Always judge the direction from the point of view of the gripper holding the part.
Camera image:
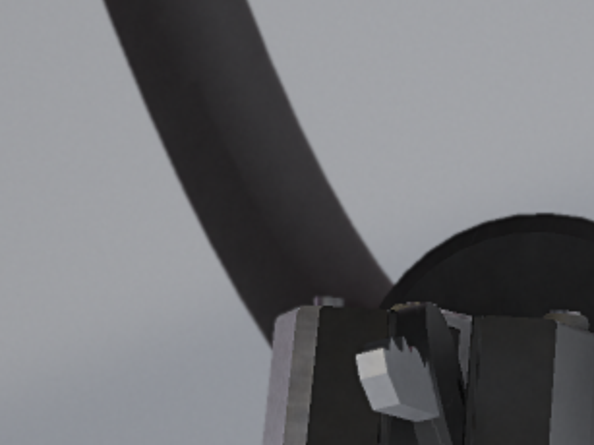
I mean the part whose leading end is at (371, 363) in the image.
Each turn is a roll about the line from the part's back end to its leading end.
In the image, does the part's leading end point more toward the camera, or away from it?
Toward
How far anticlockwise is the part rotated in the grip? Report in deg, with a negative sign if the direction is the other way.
-18
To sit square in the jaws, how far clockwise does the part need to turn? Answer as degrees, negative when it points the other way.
-18
